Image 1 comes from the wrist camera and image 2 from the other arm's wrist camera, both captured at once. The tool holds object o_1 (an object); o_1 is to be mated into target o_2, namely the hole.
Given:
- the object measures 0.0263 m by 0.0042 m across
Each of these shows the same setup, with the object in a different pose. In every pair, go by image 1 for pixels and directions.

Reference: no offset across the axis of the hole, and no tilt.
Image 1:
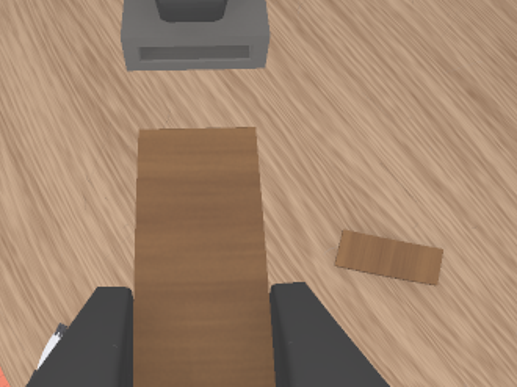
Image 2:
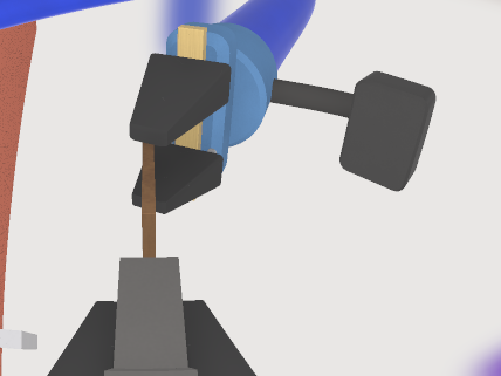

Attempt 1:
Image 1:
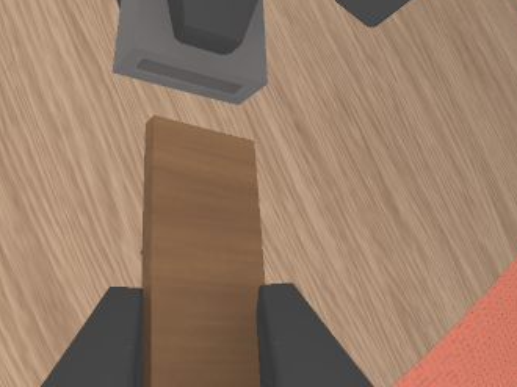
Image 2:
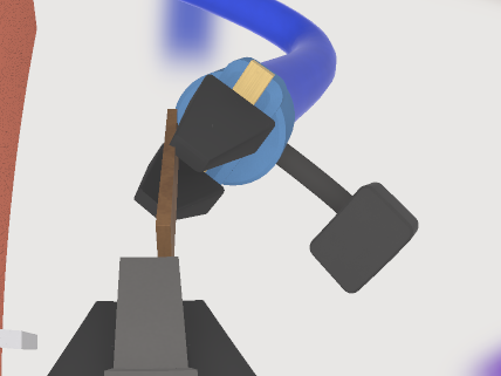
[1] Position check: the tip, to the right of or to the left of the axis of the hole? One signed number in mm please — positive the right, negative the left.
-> +3

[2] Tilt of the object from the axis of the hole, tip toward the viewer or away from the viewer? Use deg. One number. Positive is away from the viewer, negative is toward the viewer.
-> +5

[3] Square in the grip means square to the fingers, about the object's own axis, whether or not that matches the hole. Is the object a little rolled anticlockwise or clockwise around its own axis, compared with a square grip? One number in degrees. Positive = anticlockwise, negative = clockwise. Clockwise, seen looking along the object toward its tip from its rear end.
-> -31

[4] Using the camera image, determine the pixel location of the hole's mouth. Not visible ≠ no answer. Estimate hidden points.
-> (190, 78)

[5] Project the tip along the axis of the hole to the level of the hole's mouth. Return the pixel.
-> (202, 71)

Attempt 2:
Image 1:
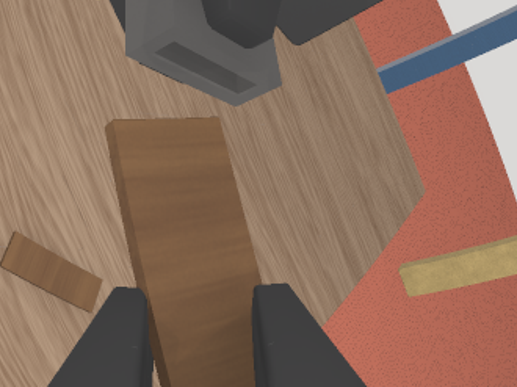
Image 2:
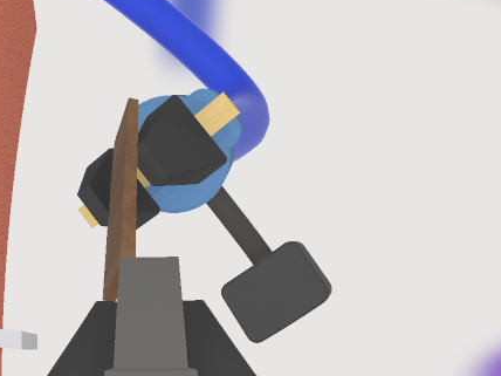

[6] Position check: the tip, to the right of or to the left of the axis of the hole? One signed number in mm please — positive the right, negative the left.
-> -10

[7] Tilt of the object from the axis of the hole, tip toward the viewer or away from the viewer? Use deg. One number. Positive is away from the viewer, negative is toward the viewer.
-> -9

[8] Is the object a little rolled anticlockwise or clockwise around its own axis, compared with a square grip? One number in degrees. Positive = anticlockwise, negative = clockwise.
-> -33

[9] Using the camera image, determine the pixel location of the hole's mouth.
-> (209, 71)

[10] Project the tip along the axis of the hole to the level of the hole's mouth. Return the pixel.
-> (162, 80)

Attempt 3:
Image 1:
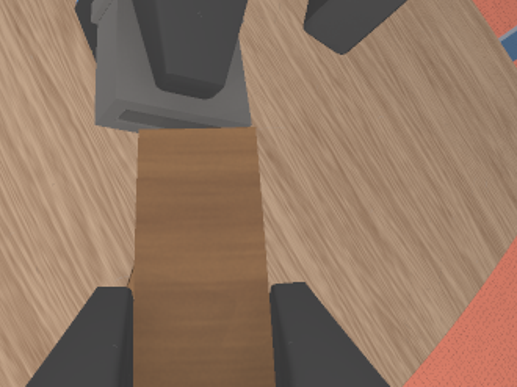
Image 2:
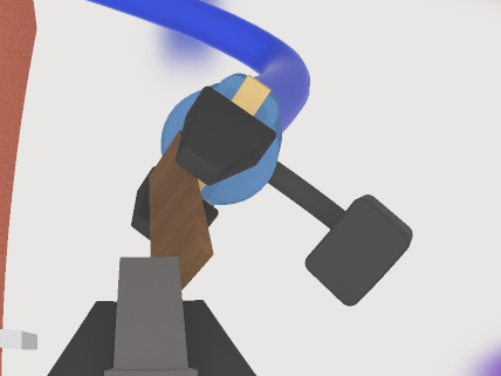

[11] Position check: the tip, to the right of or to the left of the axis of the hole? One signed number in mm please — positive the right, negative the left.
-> +5

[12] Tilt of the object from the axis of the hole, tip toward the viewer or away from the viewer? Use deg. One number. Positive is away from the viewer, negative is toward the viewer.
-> +2

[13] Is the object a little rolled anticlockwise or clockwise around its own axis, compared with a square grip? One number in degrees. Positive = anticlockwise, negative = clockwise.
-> 0

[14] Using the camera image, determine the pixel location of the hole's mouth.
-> (174, 125)

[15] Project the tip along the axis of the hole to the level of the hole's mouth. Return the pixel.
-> (195, 110)

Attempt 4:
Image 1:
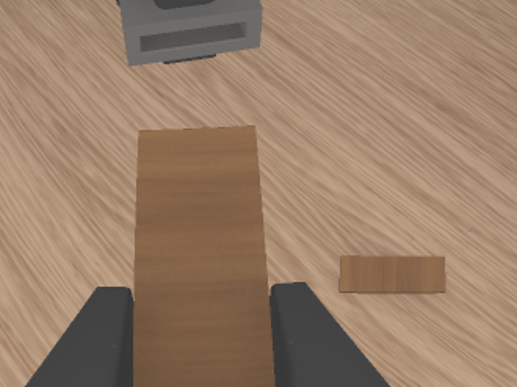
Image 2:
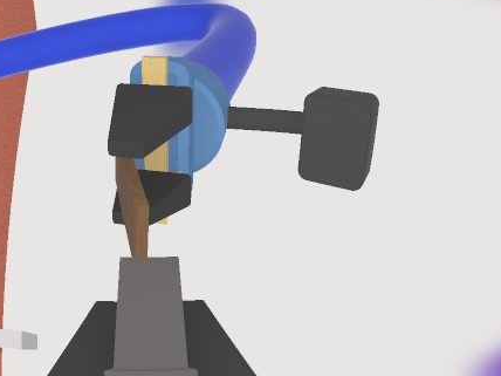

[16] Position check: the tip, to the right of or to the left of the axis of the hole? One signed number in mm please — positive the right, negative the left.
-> -5

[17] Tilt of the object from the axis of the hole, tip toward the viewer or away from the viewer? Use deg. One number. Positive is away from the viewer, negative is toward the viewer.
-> -8

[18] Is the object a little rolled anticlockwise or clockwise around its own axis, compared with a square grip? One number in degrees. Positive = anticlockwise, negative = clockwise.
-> +3

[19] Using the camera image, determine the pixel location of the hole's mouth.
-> (194, 38)

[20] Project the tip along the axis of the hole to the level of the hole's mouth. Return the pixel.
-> (177, 46)

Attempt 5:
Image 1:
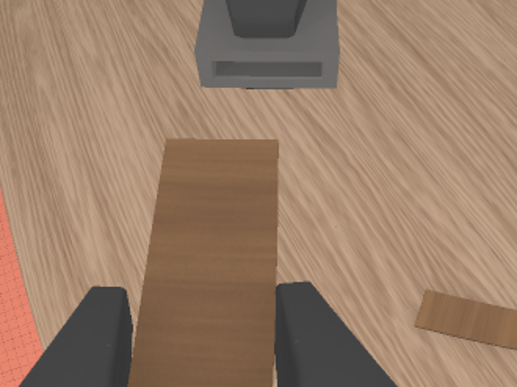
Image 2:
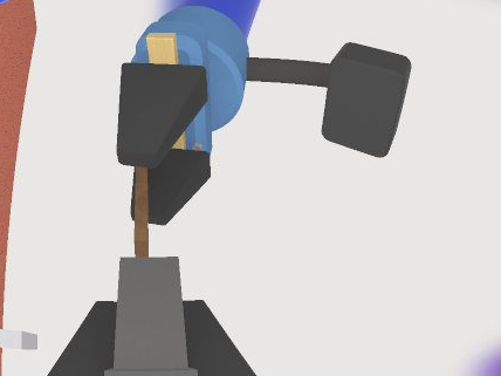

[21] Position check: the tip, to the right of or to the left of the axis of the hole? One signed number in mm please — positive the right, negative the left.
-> -9

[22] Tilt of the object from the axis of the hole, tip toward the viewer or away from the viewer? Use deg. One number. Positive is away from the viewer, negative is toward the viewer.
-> 0

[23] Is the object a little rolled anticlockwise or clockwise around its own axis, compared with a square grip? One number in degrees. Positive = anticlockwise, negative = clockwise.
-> +6

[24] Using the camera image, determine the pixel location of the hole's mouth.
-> (267, 70)

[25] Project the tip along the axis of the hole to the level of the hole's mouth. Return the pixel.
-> (230, 76)
